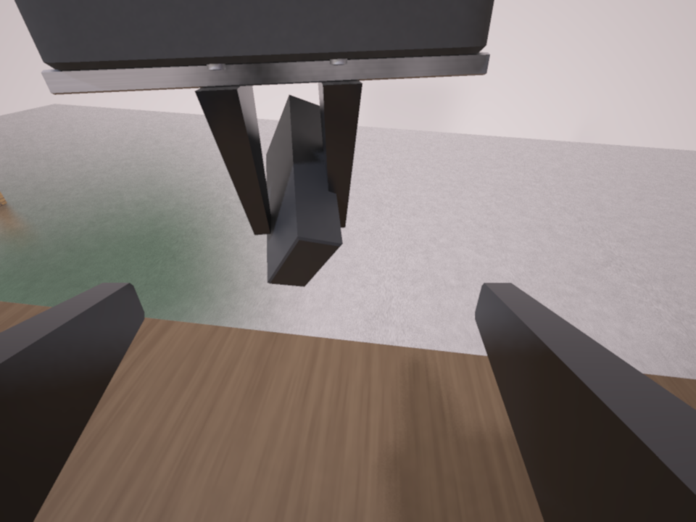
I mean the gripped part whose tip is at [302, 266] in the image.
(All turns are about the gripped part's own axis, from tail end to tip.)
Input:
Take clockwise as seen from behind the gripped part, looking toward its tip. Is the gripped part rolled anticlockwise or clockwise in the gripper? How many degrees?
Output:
26° anticlockwise

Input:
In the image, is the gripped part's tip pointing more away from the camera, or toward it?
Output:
toward

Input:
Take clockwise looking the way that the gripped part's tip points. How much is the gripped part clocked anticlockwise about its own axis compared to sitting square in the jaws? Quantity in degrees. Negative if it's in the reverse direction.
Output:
26

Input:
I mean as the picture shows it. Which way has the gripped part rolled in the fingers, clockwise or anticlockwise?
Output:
clockwise
